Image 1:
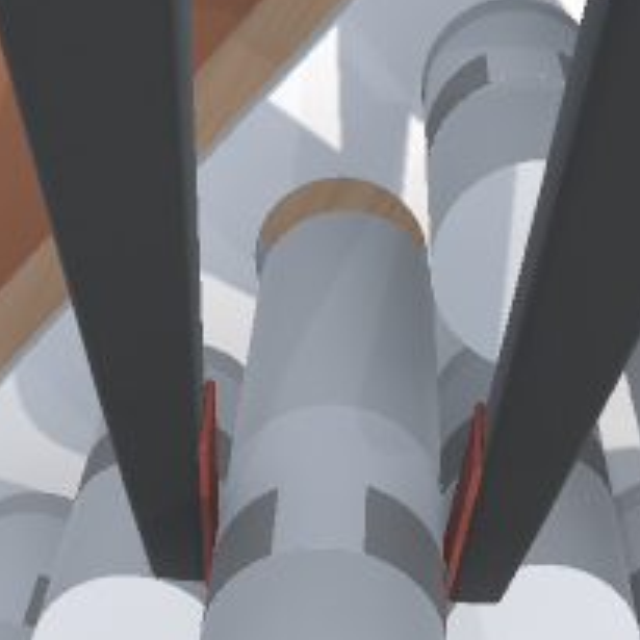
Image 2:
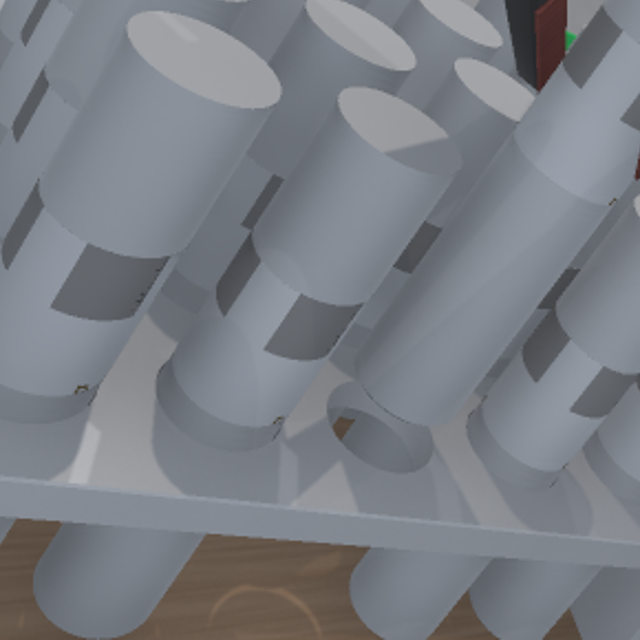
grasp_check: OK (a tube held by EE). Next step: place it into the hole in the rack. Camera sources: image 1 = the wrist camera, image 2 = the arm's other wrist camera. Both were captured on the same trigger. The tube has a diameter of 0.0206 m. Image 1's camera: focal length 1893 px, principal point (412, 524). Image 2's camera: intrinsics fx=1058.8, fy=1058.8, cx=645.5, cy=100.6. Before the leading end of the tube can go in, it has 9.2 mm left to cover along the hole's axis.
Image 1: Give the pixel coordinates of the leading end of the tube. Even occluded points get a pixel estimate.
(347, 289)
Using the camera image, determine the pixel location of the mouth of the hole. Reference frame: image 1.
(341, 260)
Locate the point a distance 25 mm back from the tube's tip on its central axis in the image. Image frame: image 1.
(341, 382)
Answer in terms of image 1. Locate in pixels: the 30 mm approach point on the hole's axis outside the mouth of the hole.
(334, 363)
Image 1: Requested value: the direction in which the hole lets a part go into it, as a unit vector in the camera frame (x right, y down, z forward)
[0.00, -0.50, 0.87]
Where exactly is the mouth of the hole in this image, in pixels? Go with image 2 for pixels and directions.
(381, 425)
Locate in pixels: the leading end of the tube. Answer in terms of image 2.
(404, 385)
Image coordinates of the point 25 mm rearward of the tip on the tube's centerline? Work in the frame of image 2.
(481, 279)
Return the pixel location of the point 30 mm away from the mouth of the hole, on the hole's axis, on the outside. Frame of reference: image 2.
(471, 301)
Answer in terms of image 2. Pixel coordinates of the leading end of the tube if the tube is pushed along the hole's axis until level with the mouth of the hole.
(377, 421)
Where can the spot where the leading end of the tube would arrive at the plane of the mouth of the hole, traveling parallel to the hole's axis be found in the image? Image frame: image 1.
(349, 260)
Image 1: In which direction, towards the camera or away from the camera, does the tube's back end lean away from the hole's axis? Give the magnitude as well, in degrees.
0.6° away
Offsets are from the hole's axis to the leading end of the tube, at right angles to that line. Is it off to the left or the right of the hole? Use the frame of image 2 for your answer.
left
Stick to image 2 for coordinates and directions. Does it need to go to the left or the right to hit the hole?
right
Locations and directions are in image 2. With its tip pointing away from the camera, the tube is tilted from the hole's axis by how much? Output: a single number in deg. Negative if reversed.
-0.6
